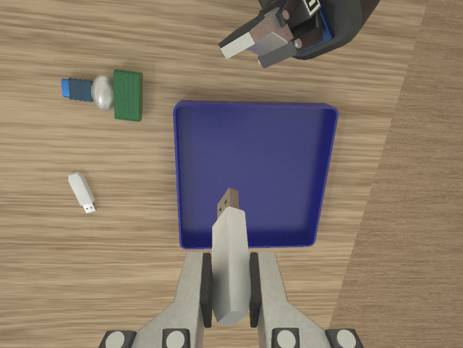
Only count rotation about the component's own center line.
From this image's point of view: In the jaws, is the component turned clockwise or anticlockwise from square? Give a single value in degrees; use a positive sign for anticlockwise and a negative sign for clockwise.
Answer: -26.4

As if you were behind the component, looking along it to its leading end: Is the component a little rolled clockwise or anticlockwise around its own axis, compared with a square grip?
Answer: Clockwise

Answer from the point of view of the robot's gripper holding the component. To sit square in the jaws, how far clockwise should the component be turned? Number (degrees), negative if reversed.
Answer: -26.4

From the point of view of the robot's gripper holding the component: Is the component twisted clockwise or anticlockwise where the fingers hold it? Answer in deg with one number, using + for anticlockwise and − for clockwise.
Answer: -26.4
